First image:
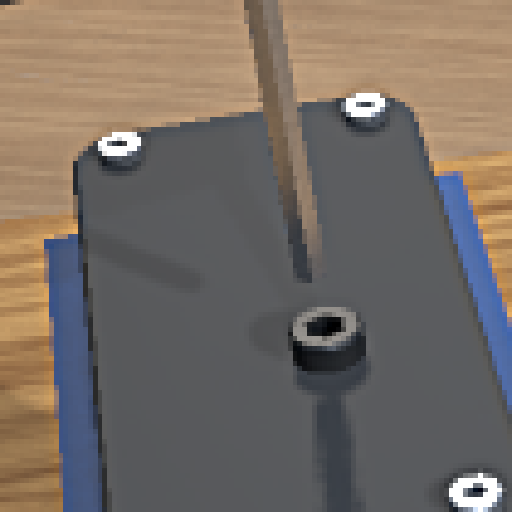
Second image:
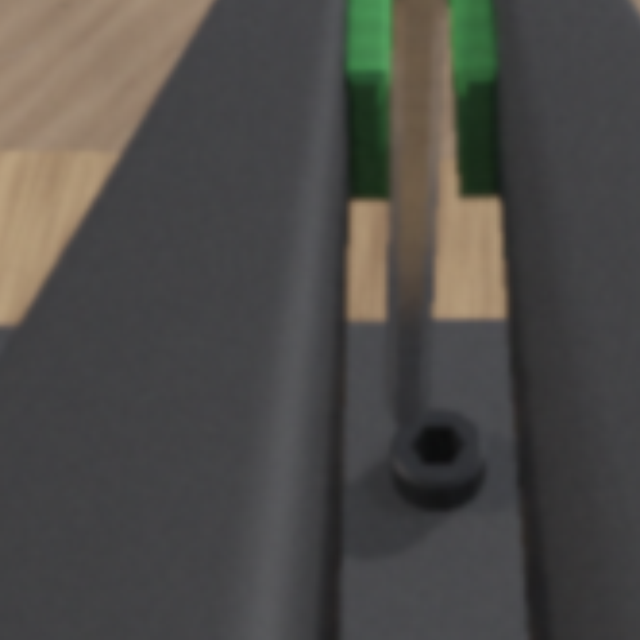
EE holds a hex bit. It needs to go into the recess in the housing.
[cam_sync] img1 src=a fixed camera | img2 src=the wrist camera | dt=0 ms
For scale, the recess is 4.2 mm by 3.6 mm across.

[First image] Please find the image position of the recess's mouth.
(325, 326)

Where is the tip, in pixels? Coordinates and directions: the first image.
(310, 273)

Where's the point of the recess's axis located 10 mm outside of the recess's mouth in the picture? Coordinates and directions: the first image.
(312, 239)

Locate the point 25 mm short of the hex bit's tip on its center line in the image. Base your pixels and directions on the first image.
(269, 49)

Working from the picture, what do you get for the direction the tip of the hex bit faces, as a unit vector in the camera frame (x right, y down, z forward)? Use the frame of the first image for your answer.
[0.07, 0.75, 0.66]

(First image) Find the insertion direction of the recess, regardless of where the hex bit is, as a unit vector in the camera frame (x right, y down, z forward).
[0.06, 0.78, 0.62]

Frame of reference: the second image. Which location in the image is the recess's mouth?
(438, 444)

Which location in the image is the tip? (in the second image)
(406, 408)

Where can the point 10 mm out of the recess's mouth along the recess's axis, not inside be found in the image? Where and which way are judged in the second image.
(436, 353)

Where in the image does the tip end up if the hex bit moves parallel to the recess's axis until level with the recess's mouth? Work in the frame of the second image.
(408, 451)

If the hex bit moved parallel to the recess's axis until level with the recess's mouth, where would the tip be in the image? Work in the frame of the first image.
(317, 314)

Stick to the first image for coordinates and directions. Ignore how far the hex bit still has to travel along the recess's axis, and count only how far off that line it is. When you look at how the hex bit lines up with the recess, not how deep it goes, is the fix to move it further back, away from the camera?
No

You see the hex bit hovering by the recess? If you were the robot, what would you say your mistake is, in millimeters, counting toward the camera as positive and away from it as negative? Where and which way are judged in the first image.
-2 mm

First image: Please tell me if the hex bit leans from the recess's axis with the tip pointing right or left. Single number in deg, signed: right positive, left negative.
1

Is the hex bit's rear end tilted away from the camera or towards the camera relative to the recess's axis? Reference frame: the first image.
Towards

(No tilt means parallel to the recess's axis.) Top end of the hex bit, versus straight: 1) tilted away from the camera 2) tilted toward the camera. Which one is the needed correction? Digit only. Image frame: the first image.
1
